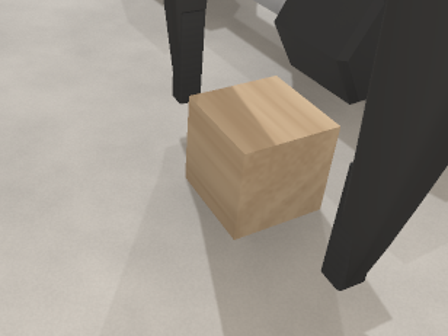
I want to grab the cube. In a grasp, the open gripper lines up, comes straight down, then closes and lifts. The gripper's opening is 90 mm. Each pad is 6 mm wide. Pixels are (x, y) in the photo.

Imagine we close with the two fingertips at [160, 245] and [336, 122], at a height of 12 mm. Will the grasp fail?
No
